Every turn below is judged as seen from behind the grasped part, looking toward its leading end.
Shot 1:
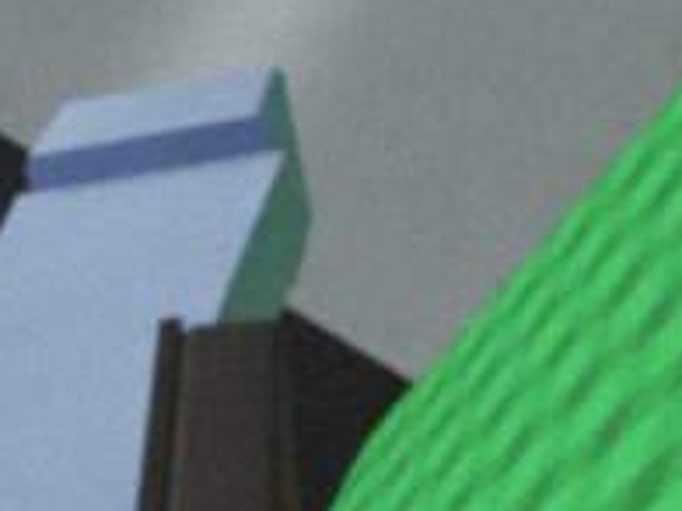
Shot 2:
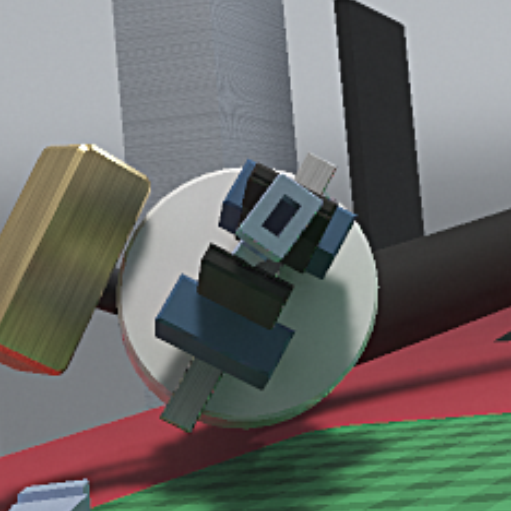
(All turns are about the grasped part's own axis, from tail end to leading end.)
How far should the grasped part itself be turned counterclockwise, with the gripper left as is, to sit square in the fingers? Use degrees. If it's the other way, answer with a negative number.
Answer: -7
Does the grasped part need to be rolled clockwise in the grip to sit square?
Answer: Yes
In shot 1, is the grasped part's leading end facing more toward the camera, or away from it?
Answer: Away
